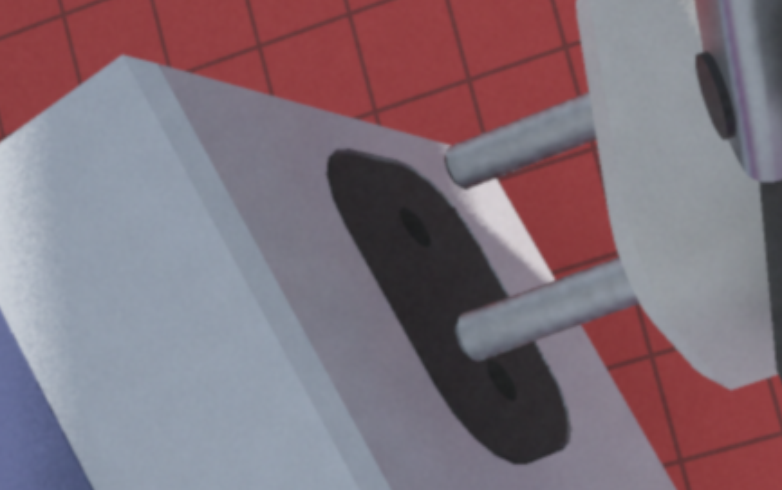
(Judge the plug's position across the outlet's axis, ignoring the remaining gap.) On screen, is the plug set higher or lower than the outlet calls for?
higher
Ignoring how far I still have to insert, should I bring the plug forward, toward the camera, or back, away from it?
I should bring it back.
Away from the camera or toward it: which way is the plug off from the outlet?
toward
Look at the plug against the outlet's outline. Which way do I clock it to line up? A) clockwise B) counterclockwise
B
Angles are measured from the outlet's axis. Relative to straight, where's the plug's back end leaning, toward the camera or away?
It's leaning toward the camera.
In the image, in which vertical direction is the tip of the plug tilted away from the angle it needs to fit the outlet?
Up
